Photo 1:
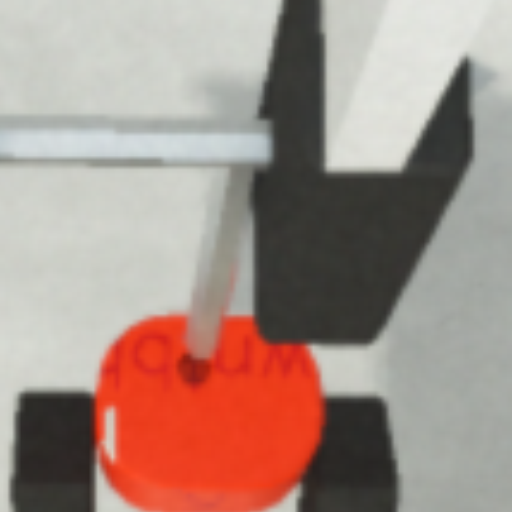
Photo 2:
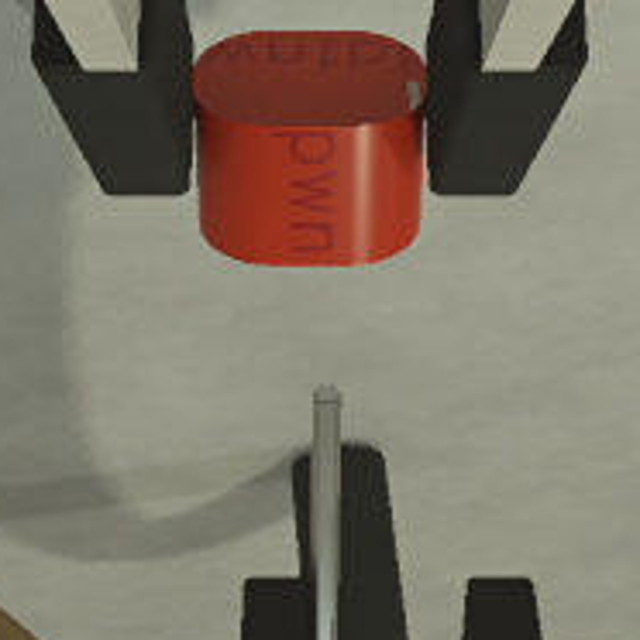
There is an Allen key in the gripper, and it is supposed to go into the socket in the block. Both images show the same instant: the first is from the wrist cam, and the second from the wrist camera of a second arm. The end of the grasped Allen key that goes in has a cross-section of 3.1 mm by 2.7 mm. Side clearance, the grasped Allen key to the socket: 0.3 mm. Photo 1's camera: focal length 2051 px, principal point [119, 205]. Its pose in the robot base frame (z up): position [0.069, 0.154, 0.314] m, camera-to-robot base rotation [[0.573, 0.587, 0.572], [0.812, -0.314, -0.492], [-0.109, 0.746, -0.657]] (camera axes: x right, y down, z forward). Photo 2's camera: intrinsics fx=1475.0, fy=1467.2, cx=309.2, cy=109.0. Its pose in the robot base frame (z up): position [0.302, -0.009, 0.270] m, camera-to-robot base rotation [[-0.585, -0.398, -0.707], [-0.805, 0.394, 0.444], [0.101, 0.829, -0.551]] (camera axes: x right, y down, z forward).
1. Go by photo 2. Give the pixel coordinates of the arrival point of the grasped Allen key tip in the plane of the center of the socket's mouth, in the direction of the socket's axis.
[328, 216]
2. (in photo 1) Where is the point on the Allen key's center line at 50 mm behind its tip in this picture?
[243, 144]
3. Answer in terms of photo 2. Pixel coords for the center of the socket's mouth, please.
[324, 195]
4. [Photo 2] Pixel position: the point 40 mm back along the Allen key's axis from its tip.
[324, 633]
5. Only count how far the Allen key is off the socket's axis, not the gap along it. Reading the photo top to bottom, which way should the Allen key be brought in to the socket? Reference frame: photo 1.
Toward the top
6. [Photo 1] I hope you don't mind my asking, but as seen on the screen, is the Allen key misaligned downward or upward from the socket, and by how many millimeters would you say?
Downward, 3.5 mm
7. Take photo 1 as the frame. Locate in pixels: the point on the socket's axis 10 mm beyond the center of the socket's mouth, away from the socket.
[199, 342]
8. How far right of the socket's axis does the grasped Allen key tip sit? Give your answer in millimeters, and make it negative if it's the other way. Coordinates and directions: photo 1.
-0.4
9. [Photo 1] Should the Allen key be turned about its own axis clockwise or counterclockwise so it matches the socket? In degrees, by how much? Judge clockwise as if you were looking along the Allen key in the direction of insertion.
Hard to tell from this view: probably between 22° clockwise and 13° counterclockwise. I'd look again from closer, or from another side.
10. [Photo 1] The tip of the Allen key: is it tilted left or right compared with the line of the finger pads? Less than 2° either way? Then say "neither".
neither
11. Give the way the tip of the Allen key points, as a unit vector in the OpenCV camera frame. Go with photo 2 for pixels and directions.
[0.00, -0.84, -0.54]
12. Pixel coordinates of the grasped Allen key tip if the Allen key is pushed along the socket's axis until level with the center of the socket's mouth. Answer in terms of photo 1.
[190, 403]
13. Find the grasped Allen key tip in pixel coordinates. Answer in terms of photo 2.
[327, 392]
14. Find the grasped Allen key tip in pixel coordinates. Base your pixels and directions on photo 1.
[202, 342]
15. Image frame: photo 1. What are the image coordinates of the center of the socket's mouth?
[194, 367]
